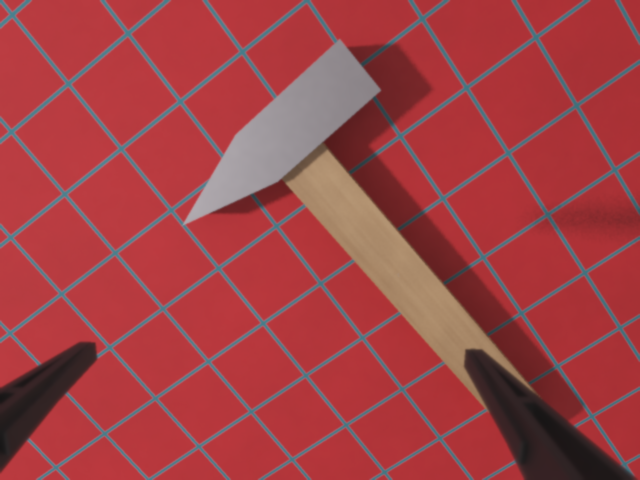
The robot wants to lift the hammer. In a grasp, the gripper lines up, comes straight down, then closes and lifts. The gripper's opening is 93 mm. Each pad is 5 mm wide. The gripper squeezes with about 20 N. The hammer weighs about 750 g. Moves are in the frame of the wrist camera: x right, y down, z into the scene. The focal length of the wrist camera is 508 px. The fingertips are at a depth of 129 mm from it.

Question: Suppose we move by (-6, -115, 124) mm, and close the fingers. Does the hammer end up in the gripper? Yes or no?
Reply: No

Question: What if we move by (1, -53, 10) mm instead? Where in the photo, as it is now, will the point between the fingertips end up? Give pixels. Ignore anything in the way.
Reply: (288, 150)

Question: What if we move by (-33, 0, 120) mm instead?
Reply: (231, 299)

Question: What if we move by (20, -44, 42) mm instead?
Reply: (349, 194)

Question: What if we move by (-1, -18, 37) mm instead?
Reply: (286, 272)

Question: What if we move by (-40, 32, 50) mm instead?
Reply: (178, 414)

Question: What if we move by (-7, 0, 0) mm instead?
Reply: (253, 354)

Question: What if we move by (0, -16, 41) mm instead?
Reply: (289, 278)
